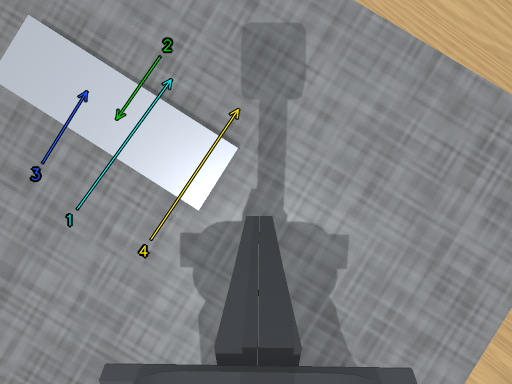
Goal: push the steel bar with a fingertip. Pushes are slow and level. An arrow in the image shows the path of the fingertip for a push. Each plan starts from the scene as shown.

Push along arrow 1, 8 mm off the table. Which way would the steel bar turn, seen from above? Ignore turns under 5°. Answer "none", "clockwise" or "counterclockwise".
counterclockwise

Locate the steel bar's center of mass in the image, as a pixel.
(119, 115)

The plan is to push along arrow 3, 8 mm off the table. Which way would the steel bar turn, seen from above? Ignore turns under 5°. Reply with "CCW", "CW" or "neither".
CW
